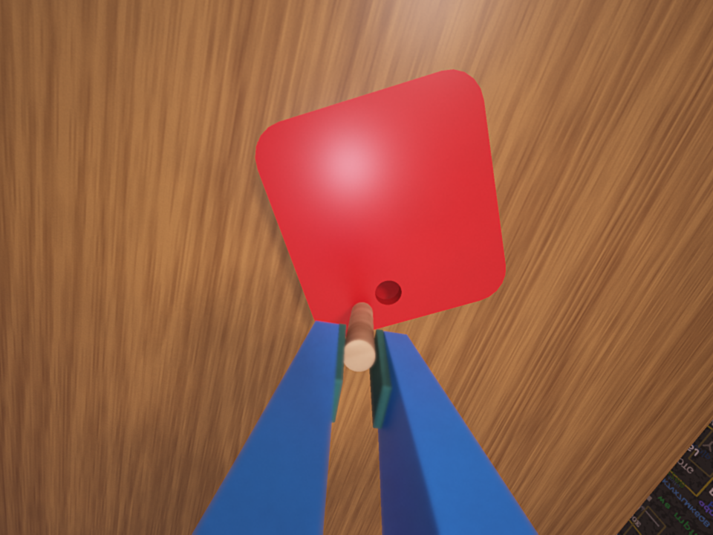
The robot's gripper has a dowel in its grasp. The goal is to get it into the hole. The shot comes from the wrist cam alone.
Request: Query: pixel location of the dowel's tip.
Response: [362, 312]
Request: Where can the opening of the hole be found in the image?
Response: [388, 292]
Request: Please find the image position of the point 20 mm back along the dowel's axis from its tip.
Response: [360, 327]
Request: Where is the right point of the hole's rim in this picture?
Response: [401, 289]
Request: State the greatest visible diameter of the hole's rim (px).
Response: 27
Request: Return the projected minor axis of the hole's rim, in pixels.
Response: 24
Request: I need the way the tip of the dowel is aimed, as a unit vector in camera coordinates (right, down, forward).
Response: [0.04, -0.11, 0.99]
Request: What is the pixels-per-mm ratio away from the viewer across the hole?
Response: 2.2
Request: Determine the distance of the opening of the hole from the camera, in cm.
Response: 13.5 cm
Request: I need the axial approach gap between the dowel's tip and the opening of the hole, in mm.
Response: 4.5
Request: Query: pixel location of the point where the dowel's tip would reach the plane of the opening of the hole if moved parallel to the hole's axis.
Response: [361, 307]
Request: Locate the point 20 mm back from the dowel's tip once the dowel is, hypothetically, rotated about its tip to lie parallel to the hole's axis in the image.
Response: [365, 339]
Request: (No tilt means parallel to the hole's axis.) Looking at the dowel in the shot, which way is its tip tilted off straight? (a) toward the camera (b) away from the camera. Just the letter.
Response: b
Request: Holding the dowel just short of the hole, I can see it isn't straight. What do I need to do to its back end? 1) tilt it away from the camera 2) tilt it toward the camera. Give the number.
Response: 1
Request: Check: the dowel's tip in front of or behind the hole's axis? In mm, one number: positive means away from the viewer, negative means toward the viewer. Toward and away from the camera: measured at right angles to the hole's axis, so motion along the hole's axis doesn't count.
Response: 4.0
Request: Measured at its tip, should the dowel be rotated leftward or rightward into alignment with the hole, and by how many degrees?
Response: Leftward, 2°
